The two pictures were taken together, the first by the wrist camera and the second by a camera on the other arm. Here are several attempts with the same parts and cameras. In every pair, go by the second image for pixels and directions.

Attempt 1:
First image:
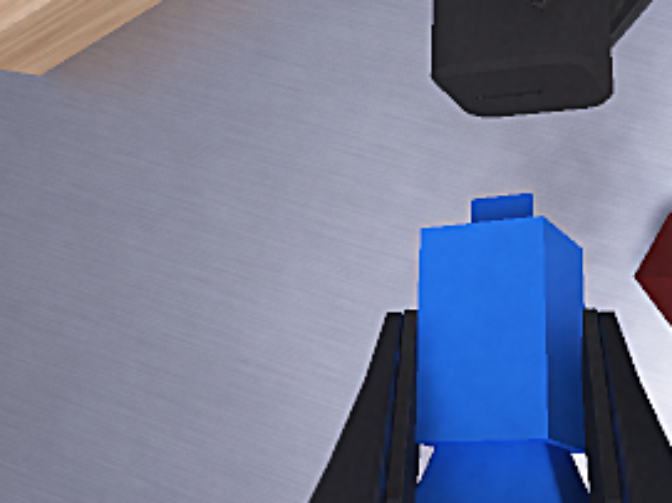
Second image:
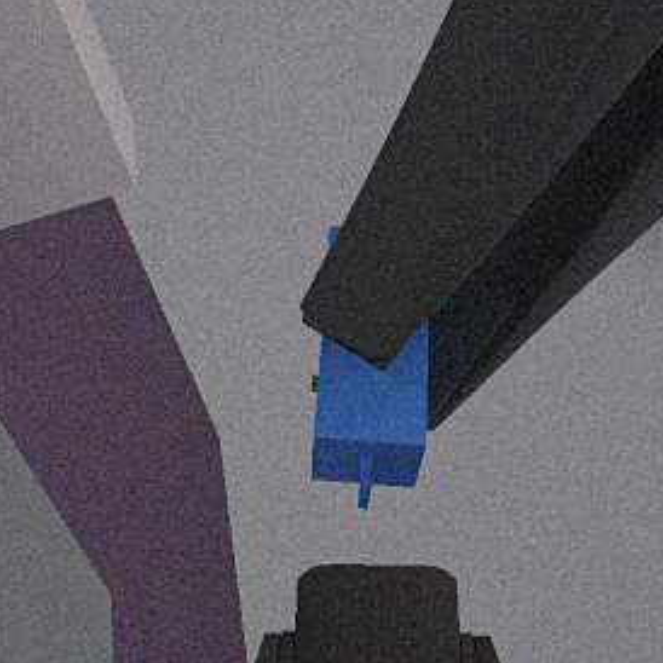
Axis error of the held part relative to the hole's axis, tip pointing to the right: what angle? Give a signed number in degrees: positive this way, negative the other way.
-3

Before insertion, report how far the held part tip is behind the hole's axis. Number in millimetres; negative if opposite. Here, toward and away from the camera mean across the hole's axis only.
+1.6

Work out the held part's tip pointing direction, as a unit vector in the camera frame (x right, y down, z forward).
[-0.07, 0.84, -0.54]

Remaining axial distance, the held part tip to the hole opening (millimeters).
14.5 mm

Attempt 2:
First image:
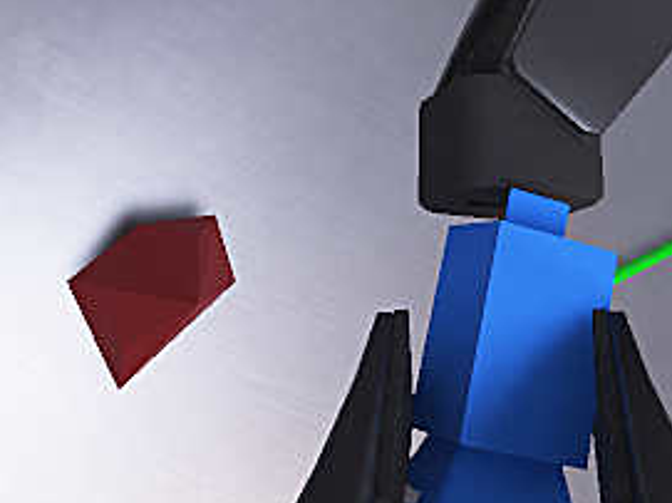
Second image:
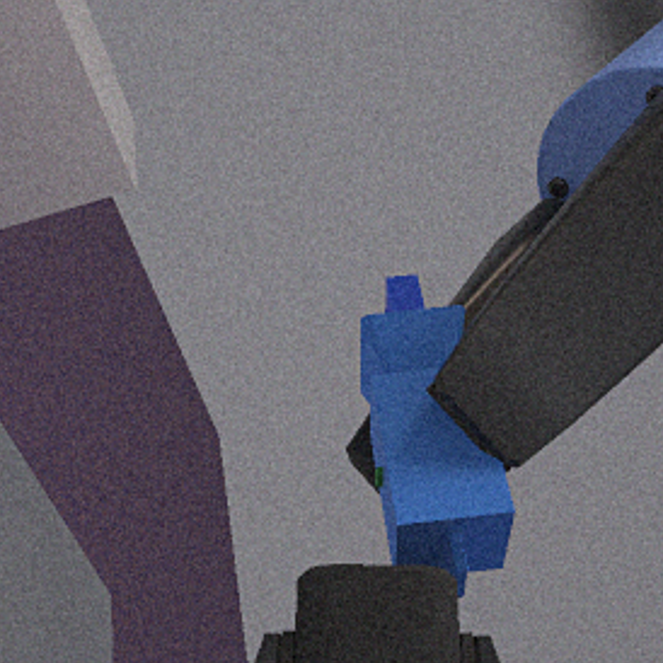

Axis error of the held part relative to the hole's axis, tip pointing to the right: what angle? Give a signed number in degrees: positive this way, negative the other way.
+8

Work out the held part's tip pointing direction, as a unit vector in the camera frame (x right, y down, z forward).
[0.11, 0.73, -0.67]

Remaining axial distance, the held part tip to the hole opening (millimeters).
1.2 mm

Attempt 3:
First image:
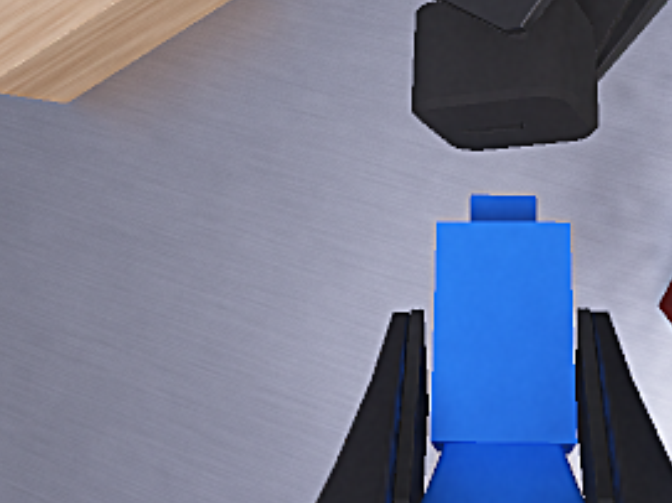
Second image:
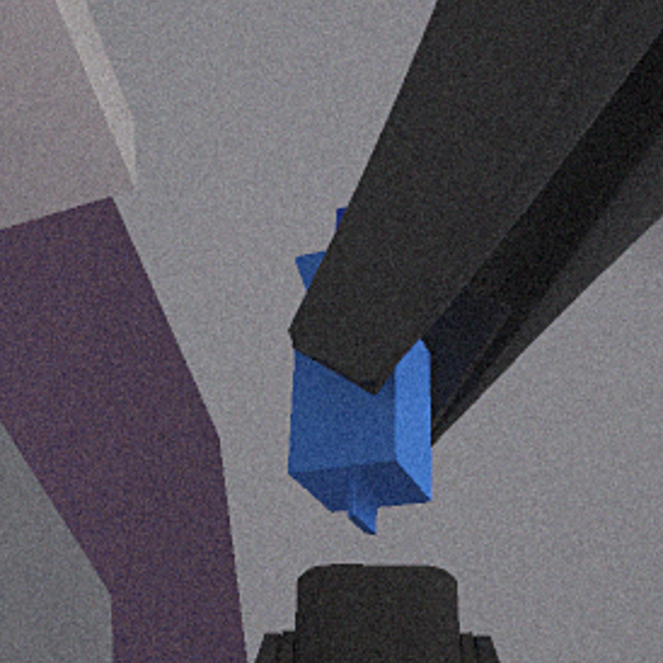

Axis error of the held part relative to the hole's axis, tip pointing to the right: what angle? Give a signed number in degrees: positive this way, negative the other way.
-1

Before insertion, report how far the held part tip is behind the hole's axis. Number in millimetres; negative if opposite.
-1.0

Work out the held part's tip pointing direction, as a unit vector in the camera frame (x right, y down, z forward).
[-0.03, 0.84, -0.54]

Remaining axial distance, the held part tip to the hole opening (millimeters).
9.6 mm

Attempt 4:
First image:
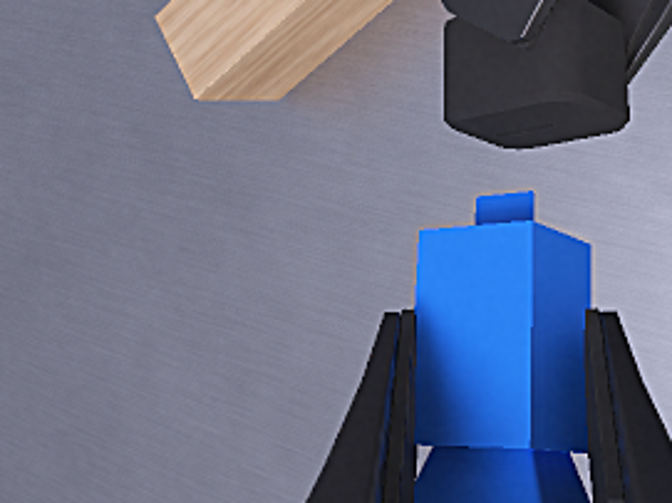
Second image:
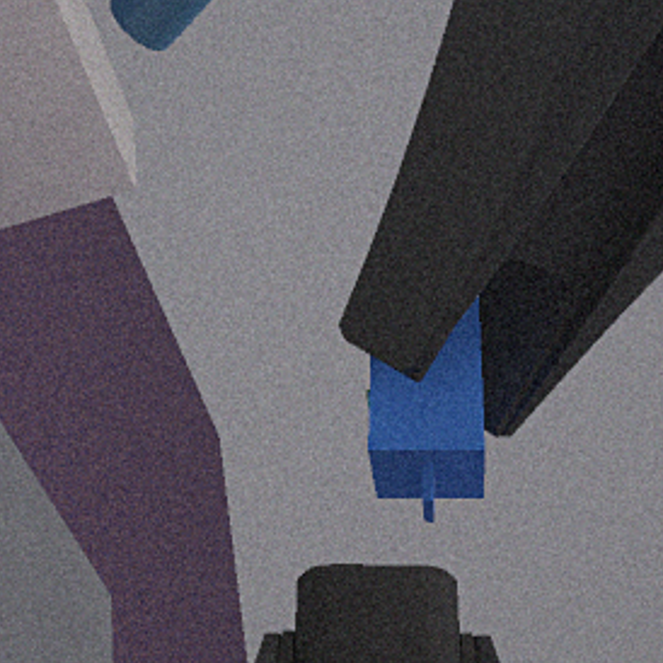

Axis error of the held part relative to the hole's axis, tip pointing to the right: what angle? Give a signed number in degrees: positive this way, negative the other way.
-1

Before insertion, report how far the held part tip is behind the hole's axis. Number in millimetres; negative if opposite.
-1.5

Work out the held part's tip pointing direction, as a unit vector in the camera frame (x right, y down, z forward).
[-0.05, 0.82, -0.58]

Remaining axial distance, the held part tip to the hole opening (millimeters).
11.4 mm

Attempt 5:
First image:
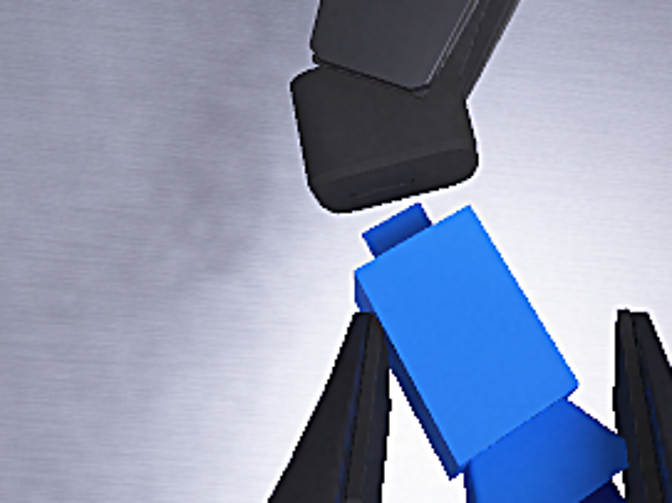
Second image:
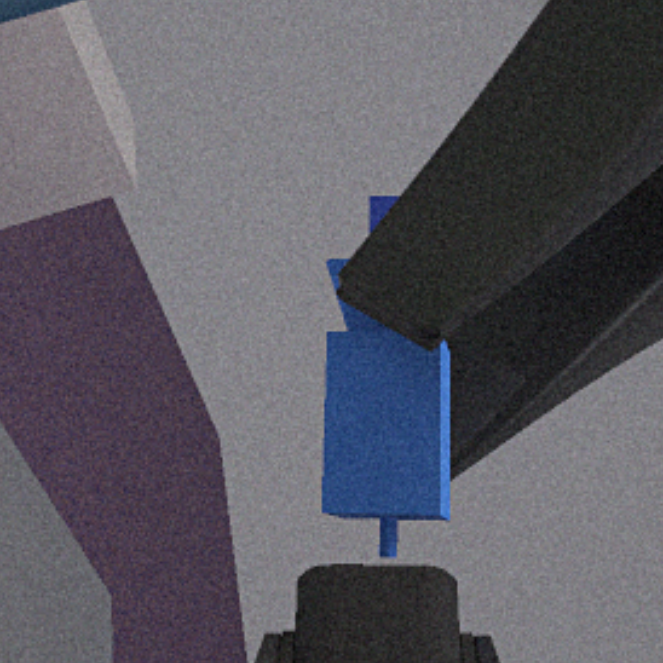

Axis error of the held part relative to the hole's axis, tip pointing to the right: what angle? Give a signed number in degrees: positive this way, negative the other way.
-1

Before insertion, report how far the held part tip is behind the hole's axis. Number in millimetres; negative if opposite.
-0.1

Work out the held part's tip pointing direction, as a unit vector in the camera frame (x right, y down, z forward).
[-0.03, 0.96, -0.28]

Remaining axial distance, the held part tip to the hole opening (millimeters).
5.1 mm
